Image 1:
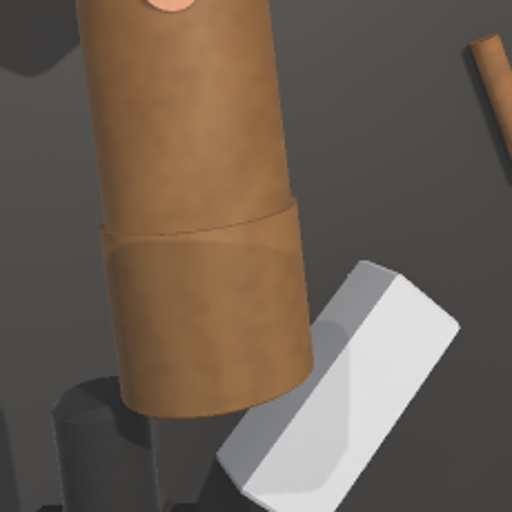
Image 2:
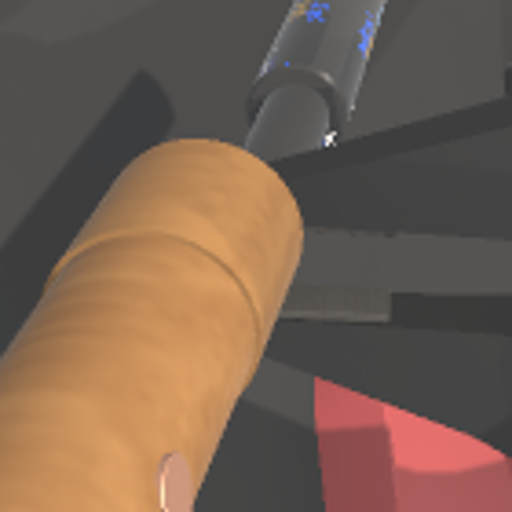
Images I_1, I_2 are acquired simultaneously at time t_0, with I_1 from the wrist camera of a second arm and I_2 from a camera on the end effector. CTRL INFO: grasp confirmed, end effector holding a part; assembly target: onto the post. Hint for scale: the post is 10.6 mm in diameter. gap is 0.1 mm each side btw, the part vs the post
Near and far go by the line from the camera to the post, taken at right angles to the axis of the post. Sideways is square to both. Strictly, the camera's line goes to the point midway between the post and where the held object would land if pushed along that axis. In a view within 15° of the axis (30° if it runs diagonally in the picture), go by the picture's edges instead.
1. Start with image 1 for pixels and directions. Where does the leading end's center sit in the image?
[220, 378]
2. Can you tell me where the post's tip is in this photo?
[99, 392]
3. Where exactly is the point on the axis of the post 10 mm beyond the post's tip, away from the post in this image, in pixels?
[90, 310]
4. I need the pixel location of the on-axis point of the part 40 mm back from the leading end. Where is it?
[178, 34]
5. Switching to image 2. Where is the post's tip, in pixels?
[207, 338]
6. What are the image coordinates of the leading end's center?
[204, 228]
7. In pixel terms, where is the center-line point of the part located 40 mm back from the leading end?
[77, 464]
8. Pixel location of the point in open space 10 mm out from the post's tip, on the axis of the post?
[187, 388]
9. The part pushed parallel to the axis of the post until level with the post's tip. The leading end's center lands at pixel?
[206, 224]
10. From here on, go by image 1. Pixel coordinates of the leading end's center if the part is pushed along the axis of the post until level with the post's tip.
[221, 385]
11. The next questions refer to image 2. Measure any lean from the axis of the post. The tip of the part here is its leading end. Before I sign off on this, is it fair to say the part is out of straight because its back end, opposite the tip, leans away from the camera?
Yes
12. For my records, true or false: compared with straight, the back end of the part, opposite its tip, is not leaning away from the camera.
False
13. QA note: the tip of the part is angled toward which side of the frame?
Right
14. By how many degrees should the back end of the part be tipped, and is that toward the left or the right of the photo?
2°, toward the right.
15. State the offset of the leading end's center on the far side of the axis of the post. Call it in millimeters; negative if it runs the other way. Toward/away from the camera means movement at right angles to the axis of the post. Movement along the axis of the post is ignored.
-13.1
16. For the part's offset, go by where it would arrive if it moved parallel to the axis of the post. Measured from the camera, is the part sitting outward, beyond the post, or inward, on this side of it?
Inward
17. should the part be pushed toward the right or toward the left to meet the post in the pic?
toward the right
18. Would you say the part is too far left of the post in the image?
Yes
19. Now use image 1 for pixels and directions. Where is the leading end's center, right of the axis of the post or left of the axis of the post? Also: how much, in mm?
Right, 13.4 mm
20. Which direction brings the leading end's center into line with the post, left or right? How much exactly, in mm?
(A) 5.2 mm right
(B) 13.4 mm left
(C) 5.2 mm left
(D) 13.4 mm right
B
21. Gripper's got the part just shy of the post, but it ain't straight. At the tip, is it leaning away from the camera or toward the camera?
Toward
